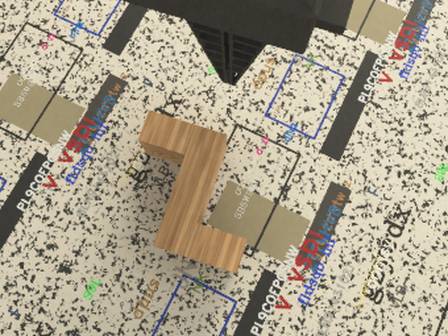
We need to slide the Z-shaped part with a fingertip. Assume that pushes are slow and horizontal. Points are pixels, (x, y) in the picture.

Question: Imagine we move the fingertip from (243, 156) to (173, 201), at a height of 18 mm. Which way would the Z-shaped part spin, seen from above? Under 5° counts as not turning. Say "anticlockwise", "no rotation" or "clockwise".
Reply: anticlockwise
